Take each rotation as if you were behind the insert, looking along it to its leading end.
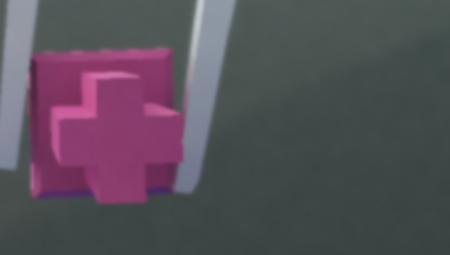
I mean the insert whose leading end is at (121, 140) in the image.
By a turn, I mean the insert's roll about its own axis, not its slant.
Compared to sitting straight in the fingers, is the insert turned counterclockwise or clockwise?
clockwise

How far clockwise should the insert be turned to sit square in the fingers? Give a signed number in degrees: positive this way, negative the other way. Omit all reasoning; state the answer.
-9.6
